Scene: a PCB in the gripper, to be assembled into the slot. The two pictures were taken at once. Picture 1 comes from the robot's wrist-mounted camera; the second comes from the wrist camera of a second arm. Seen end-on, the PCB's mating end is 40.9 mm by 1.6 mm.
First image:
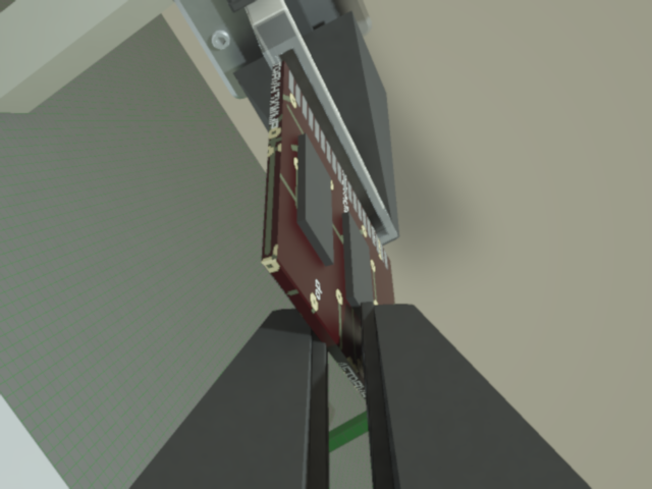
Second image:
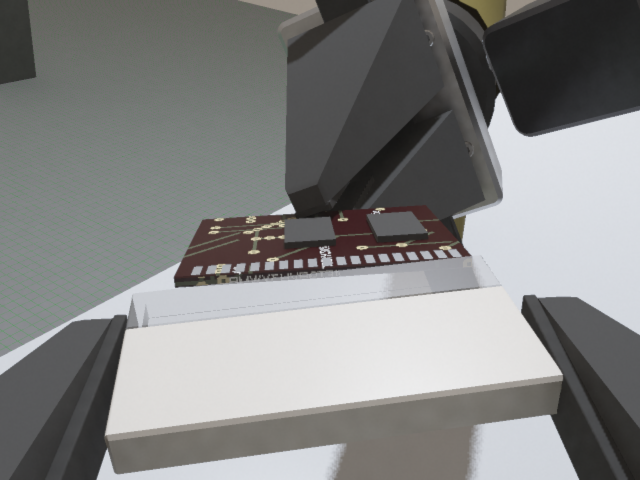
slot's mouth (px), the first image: [341, 159]
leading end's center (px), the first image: [340, 176]
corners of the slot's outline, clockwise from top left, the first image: [277, 56], [293, 48], [388, 234], [376, 240]
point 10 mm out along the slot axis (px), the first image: [360, 202]
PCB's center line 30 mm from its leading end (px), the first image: [348, 352]
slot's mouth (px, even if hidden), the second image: [312, 290]
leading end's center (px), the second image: [324, 272]
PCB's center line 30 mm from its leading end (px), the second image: [315, 219]
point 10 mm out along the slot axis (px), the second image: [303, 252]
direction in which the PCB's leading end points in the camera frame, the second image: [0.06, 0.28, -0.96]
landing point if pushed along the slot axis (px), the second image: [331, 295]
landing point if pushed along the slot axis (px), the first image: [329, 152]

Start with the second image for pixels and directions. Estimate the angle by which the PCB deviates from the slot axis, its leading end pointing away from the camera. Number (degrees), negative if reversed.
-14

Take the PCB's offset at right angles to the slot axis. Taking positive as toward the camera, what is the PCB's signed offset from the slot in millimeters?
-1.4 mm

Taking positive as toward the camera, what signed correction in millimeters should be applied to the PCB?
+1.4 mm

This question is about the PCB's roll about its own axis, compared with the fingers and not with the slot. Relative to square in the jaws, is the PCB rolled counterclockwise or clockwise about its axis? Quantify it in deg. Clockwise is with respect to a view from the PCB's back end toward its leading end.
counterclockwise, 20 deg

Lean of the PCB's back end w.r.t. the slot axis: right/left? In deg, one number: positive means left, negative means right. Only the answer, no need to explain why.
-2

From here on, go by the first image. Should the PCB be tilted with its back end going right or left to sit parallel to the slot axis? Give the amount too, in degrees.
right, 14 deg

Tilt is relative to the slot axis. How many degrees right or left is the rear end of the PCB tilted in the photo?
14° left.
